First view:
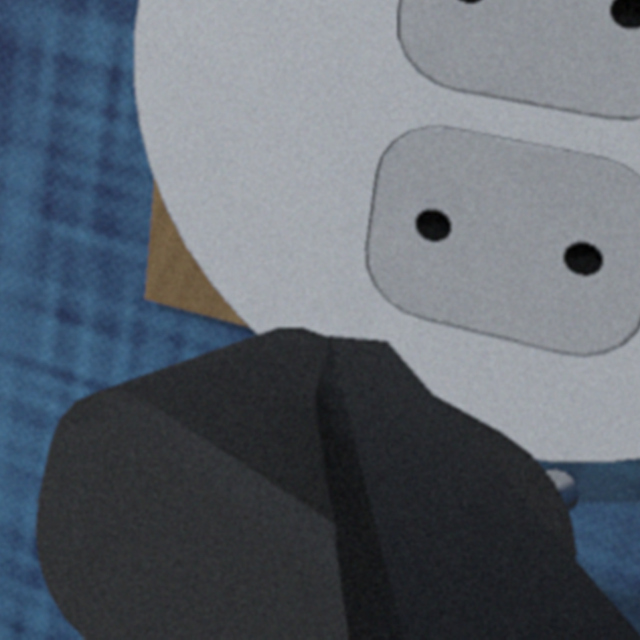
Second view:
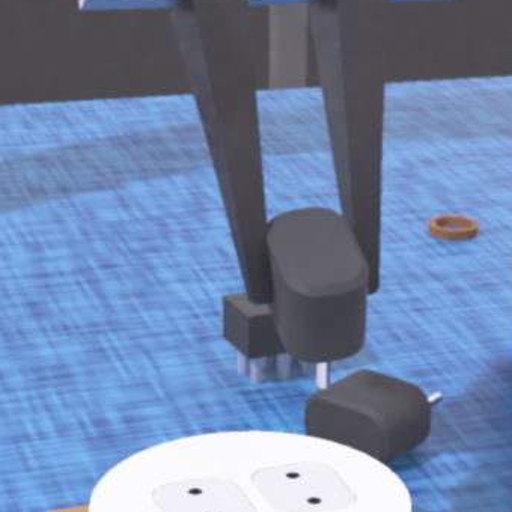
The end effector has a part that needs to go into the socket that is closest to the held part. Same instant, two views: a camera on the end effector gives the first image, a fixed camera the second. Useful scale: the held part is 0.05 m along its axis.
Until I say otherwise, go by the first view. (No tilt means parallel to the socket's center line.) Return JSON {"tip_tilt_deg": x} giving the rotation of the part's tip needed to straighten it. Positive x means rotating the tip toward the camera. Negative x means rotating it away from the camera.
{"tip_tilt_deg": 6}

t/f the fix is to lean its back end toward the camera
false

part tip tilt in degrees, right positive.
21

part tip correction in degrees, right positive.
-21

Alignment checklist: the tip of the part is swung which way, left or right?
right

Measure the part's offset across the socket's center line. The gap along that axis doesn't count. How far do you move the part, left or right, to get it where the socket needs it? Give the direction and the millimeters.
4.1 mm left

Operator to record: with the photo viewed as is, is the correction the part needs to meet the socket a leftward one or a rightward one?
Leftward

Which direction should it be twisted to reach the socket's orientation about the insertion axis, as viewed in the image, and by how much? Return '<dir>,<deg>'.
counterclockwise,5

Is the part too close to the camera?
No.
